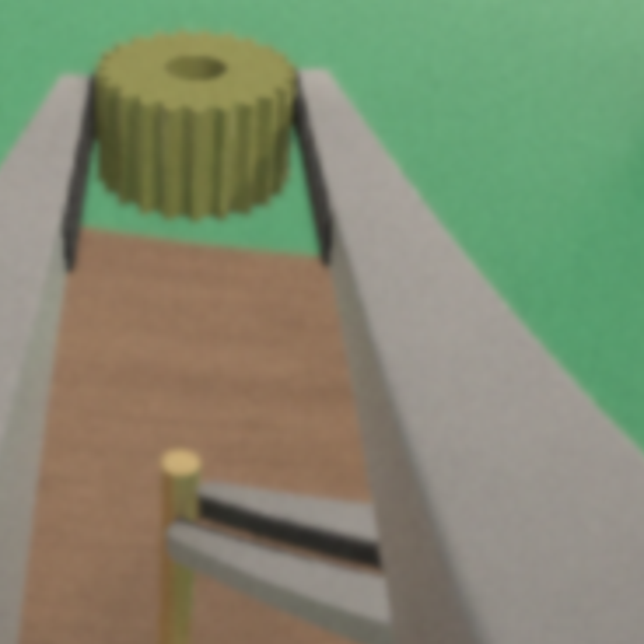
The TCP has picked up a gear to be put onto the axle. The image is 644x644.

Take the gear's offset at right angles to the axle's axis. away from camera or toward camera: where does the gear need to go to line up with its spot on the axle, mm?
away from camera, 3 mm
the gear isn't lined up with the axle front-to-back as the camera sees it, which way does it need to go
back, away from the camera
